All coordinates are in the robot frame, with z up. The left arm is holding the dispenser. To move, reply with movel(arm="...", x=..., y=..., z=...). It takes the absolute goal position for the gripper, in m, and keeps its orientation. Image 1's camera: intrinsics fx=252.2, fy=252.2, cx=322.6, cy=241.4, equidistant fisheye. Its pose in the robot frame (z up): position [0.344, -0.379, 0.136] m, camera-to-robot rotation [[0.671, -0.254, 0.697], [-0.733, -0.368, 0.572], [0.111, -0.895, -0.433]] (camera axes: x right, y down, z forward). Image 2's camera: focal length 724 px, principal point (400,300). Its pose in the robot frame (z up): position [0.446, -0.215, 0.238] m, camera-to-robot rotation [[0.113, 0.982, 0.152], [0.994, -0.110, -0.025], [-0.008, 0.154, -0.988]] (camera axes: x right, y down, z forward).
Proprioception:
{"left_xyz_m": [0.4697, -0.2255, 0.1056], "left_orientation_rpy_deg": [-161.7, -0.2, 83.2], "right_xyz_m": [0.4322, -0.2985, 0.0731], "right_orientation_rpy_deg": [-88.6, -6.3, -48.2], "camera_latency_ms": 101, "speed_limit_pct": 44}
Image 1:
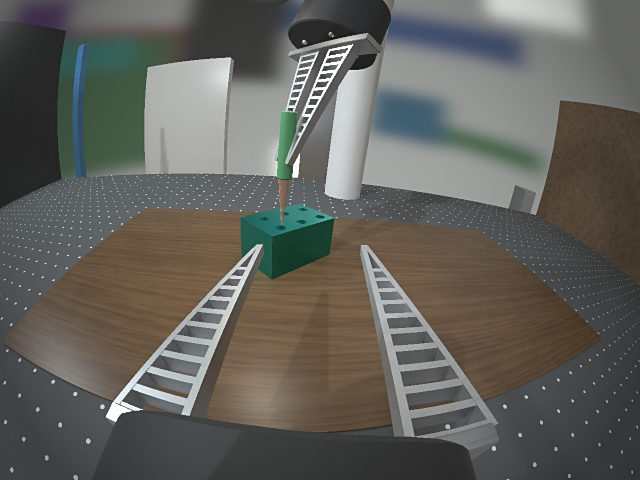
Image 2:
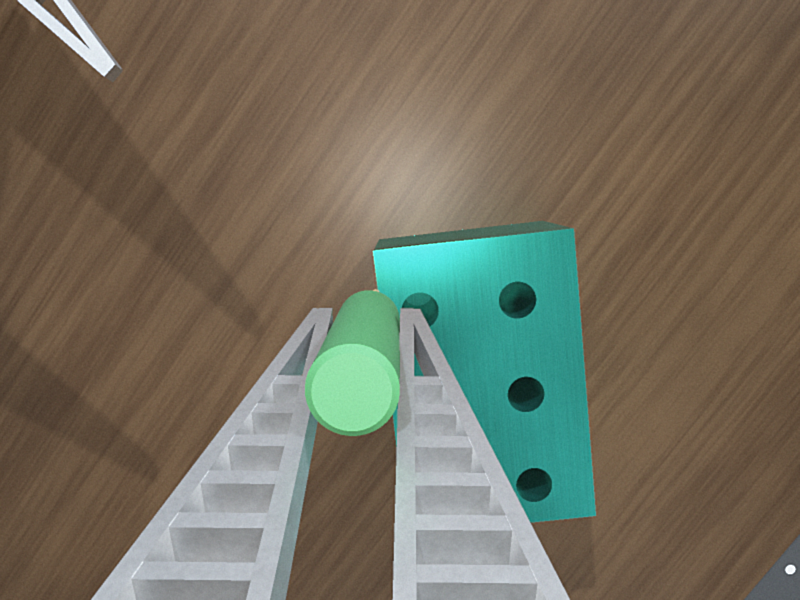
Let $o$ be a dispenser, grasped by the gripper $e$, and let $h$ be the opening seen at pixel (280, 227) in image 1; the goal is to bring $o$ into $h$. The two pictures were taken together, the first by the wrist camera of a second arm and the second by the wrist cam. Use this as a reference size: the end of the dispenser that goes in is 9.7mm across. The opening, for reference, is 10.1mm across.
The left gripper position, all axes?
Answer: [0.4697, -0.2255, 0.1056]
